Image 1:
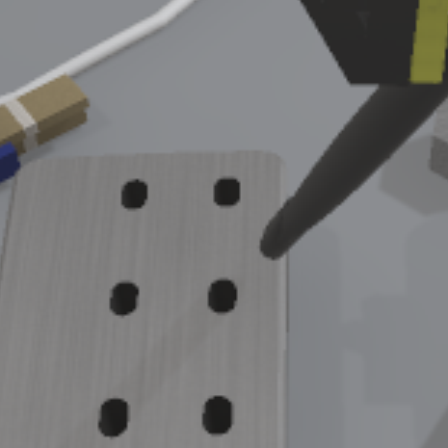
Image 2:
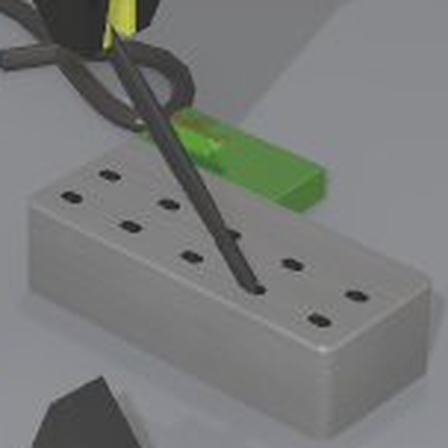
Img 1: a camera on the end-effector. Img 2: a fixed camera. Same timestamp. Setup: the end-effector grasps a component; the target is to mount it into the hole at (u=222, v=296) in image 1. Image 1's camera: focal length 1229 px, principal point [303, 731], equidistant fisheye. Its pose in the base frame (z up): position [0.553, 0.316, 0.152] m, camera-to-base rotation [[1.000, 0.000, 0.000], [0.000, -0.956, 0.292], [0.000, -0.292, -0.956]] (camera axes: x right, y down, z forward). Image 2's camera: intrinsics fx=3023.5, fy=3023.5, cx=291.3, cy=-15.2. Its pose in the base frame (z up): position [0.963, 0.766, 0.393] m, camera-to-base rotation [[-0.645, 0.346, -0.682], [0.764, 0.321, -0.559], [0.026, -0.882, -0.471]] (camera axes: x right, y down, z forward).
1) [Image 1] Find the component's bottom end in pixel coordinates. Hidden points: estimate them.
[271, 243]

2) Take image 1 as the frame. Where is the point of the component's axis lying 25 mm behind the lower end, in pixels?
[321, 189]

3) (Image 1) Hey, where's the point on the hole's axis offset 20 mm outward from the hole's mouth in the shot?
[212, 193]

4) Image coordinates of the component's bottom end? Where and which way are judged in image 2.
[252, 290]

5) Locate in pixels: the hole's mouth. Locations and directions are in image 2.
[254, 288]

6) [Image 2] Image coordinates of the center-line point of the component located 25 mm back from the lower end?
[199, 196]

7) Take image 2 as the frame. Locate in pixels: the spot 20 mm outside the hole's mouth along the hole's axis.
[256, 210]

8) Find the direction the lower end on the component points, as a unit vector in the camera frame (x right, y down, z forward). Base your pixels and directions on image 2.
[0.45, 0.83, 0.34]

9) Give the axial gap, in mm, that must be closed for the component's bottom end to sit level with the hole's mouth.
4.9 mm

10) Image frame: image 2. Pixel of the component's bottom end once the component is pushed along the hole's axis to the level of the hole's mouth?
[252, 309]

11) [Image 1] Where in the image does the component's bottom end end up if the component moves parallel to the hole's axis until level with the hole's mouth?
[272, 266]

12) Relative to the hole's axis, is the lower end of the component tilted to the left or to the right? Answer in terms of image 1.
Left

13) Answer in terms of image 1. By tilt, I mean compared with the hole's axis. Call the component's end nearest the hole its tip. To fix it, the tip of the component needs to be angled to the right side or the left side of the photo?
It needs to be angled to the right side.

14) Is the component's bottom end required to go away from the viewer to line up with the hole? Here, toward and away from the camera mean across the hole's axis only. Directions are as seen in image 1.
No

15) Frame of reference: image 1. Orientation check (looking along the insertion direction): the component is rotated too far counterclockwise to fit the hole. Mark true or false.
False

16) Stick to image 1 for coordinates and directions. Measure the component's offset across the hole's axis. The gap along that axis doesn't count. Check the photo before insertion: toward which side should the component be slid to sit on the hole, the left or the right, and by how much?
The left, 6.7 mm

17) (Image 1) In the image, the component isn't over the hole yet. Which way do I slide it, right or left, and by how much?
Left, 6.7 mm

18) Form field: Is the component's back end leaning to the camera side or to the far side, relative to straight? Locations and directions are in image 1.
The back end leans 26° to the camera side.

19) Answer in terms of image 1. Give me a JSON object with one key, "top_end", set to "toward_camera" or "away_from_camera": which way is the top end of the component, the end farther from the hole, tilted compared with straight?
{"top_end": "toward_camera"}

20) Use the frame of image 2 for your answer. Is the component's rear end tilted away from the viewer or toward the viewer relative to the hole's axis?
Away

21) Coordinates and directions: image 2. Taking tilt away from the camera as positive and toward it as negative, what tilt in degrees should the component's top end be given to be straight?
-6°
